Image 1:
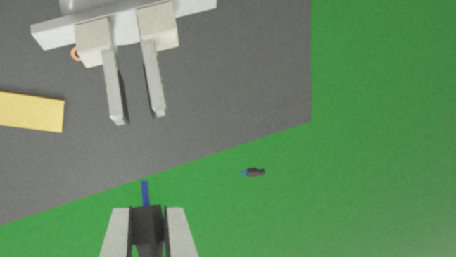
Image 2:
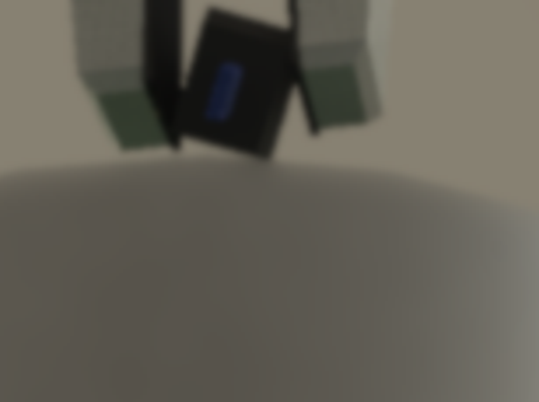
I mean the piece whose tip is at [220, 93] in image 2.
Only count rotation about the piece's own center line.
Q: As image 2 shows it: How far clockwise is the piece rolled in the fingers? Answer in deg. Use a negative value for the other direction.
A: 23.1
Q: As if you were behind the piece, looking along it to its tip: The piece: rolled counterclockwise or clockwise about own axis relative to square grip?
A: counterclockwise
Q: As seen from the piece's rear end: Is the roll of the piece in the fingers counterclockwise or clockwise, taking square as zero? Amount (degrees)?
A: 23.1° counterclockwise
